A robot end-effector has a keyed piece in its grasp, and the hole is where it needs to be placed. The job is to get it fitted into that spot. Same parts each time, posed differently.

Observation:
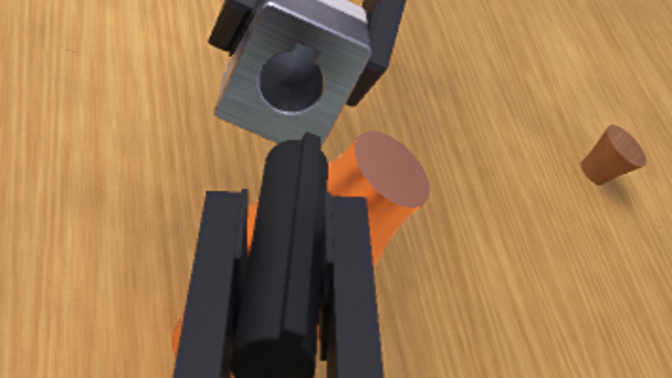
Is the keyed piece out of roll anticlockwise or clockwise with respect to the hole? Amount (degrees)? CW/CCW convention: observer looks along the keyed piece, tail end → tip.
1 degree anticlockwise

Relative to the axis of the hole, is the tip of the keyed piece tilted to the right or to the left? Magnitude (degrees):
2 degrees right

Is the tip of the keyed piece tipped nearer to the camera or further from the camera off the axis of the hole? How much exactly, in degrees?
7 degrees nearer

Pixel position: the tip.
(296, 165)

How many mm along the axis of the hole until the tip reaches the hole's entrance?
23.0 mm

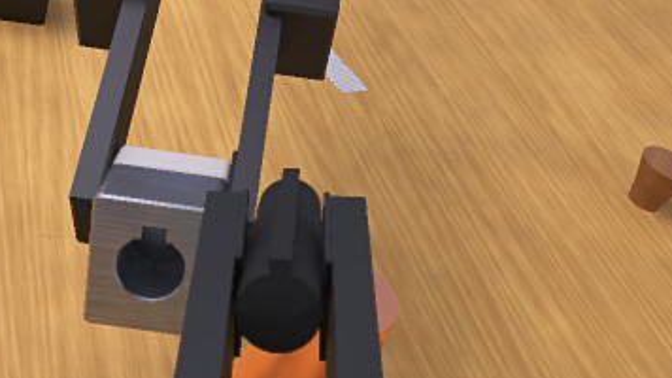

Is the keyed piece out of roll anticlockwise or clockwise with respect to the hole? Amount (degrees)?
6 degrees anticlockwise

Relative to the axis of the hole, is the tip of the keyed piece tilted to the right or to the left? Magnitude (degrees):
2 degrees right

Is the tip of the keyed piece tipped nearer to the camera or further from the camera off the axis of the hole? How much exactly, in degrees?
8 degrees further

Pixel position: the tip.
(289, 208)

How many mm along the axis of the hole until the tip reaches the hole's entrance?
1.7 mm

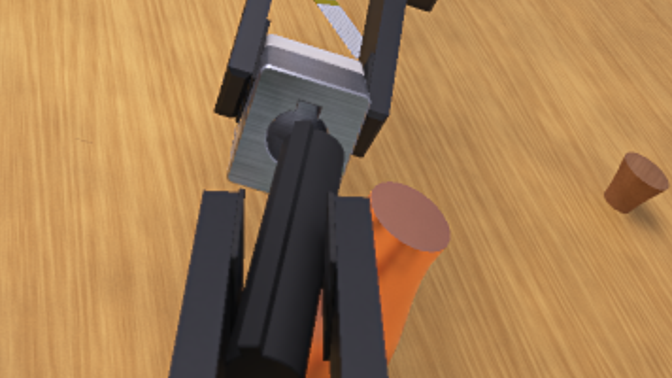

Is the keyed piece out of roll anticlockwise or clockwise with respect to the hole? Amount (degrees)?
30 degrees anticlockwise

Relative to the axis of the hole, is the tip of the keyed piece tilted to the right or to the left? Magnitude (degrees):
9 degrees right

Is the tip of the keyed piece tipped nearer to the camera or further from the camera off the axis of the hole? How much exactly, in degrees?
18 degrees nearer

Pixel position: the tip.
(312, 153)

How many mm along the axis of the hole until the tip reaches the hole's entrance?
25.1 mm
